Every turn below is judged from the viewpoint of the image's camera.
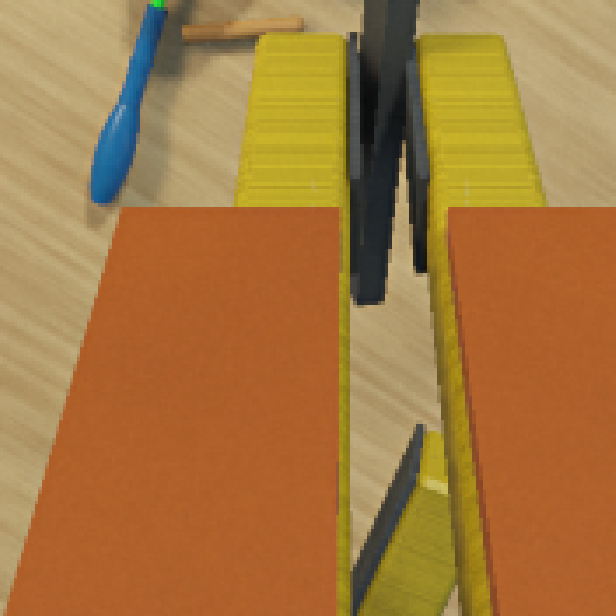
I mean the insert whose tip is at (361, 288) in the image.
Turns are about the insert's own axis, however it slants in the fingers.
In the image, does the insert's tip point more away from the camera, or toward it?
away
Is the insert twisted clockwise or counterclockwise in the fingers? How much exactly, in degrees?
counterclockwise, 18.4°
